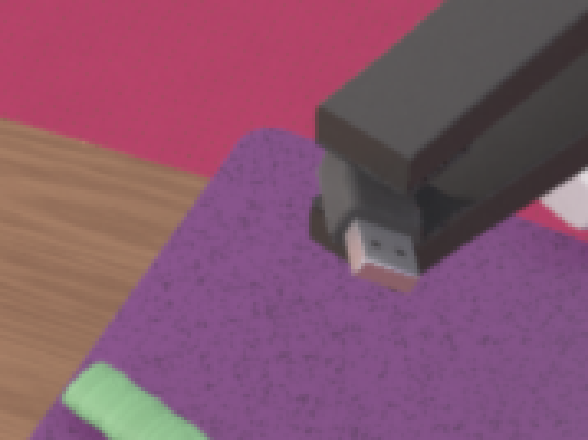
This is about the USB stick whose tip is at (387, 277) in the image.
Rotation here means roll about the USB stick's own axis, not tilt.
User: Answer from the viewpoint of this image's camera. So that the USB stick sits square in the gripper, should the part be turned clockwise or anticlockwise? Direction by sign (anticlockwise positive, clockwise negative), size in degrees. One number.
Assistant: 26
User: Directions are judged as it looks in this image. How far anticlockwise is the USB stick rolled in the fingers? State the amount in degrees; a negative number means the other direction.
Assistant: -26
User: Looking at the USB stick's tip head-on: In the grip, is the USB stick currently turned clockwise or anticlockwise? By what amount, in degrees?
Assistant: clockwise, 26 deg
